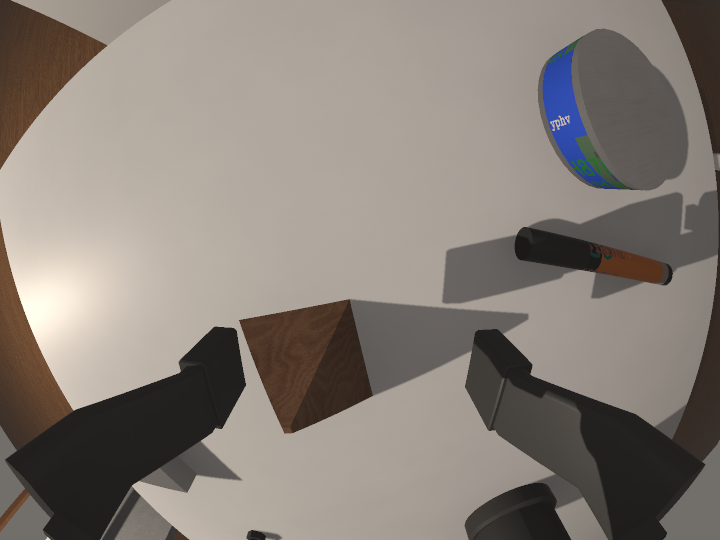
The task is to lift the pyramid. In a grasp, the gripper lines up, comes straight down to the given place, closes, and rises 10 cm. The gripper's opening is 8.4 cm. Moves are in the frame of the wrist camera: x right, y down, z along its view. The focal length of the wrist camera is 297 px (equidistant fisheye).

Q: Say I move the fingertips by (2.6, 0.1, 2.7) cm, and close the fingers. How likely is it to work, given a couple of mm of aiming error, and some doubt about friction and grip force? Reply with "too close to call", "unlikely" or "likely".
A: unlikely

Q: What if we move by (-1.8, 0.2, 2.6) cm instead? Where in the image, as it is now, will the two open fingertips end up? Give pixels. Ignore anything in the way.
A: (228, 343) and (411, 349)

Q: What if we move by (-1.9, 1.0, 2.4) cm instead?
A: (224, 362) and (407, 369)

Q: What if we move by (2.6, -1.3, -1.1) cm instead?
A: (302, 335) and (546, 329)

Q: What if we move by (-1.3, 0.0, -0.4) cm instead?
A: (206, 358) and (438, 366)

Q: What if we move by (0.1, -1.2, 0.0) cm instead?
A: (243, 328) and (474, 330)

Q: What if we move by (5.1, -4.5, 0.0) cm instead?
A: (381, 234) and (577, 243)
